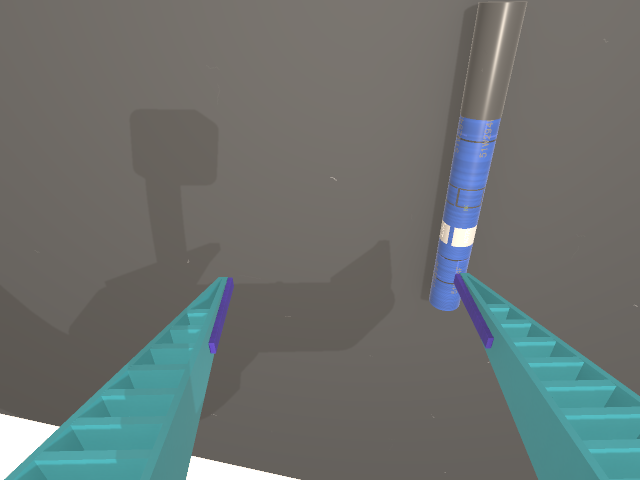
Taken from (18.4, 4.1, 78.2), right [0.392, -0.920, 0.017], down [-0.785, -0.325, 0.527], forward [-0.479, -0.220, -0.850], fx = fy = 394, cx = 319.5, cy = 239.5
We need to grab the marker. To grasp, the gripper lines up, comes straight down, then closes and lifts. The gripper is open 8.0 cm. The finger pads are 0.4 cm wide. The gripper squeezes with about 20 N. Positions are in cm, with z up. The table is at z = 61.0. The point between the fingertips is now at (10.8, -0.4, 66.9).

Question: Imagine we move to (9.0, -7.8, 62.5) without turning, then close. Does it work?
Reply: No.

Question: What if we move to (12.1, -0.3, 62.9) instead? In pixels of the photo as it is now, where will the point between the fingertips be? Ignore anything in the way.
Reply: (350, 201)

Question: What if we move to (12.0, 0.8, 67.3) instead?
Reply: (327, 249)

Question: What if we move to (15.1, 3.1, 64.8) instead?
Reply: (299, 115)

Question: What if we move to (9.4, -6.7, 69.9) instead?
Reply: (498, 416)

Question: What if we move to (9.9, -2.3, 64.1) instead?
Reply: (371, 269)

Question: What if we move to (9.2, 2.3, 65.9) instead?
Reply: (262, 274)

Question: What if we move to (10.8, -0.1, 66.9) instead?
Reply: (336, 277)

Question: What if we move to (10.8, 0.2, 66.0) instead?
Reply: (329, 260)
